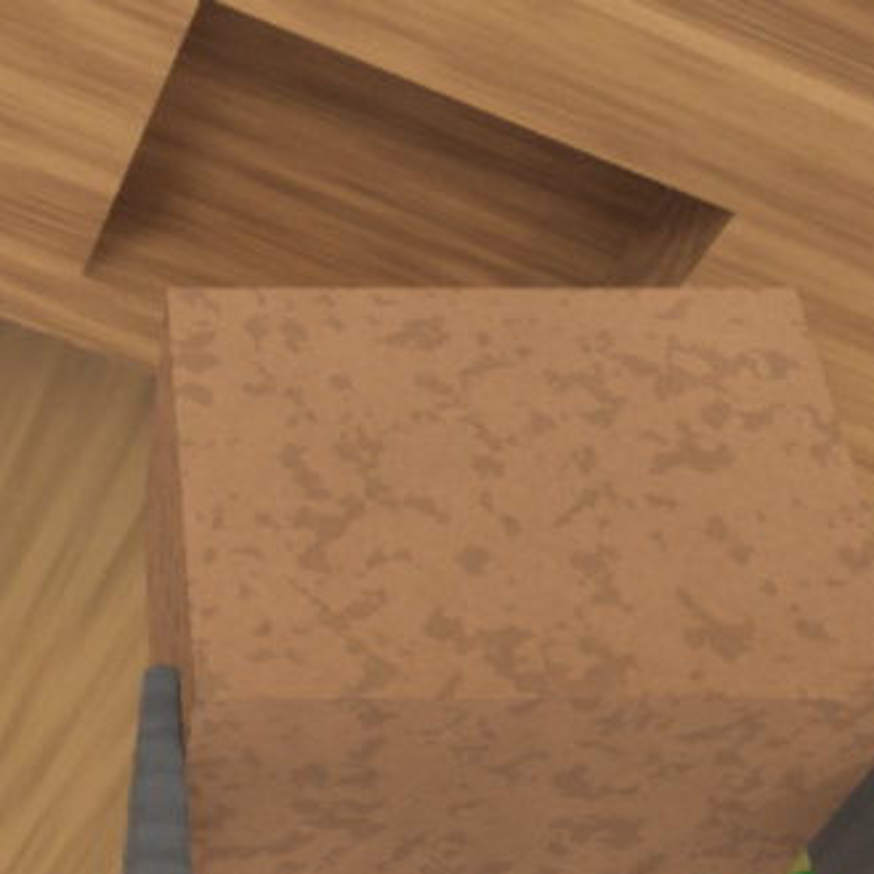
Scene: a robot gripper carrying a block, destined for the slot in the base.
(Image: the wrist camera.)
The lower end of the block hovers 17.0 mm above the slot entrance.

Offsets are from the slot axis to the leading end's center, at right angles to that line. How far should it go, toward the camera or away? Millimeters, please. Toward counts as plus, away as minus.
+5.7 mm
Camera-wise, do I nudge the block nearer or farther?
nearer
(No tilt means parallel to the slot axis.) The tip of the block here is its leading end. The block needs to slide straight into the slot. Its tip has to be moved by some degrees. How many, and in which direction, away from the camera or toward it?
12 degrees, away from the camera.
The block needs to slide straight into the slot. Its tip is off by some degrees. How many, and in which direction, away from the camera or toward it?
12 degrees, toward the camera.
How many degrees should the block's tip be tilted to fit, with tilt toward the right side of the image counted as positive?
5°
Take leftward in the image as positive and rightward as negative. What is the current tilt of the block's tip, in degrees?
5°
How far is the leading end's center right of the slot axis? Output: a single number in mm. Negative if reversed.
+3.3
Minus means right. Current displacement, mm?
-3.3 mm
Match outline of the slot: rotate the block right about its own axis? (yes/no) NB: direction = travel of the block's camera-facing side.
Yes
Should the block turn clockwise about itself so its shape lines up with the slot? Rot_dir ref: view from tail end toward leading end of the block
Yes
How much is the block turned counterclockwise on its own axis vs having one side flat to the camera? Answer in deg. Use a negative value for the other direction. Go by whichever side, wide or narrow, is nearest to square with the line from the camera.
-19
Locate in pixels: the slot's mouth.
(394, 245)
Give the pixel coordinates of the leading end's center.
(442, 410)
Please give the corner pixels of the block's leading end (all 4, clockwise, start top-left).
(167, 287), (794, 287), (676, 515), (142, 515)
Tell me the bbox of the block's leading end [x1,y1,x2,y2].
[142, 287, 794, 515]
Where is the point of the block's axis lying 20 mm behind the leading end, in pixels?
(475, 600)
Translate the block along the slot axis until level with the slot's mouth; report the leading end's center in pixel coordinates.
(435, 297)
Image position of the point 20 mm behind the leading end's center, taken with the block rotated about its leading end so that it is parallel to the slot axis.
(451, 567)
